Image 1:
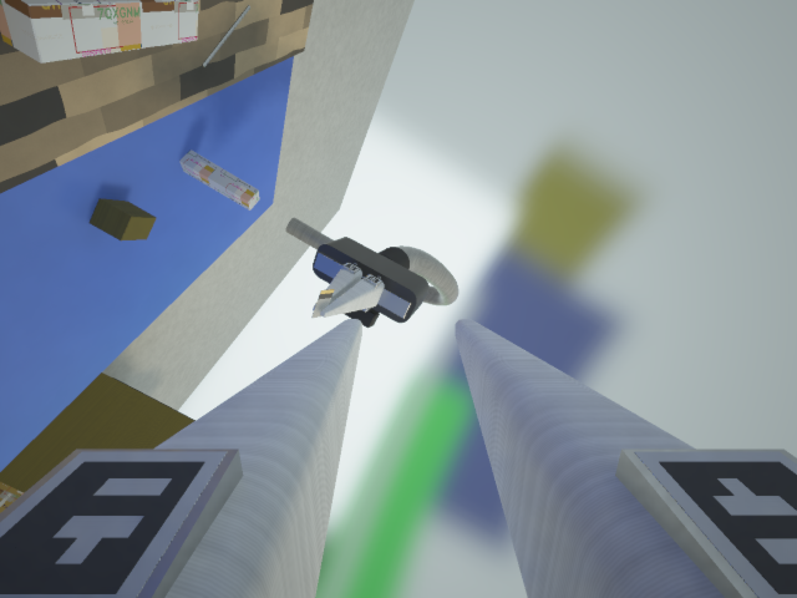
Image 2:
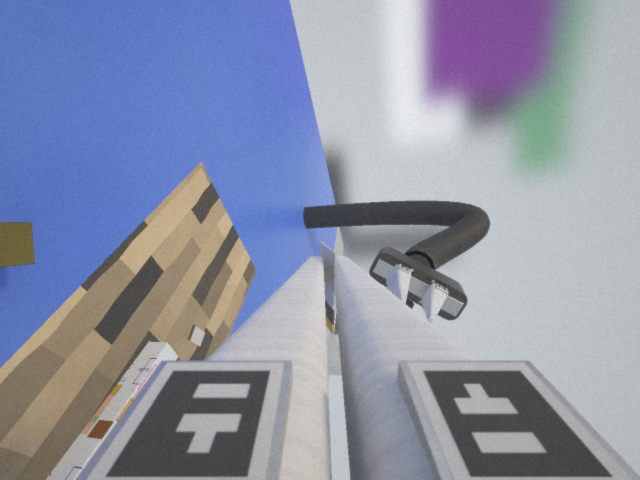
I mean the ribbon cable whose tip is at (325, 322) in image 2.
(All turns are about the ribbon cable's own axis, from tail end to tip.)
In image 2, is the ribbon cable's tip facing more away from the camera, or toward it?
away
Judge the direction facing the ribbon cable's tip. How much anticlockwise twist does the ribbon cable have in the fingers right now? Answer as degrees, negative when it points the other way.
-17
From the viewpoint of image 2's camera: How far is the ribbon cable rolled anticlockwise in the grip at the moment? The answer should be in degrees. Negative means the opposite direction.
+17
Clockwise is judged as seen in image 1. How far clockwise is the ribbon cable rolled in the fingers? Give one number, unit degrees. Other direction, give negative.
+17
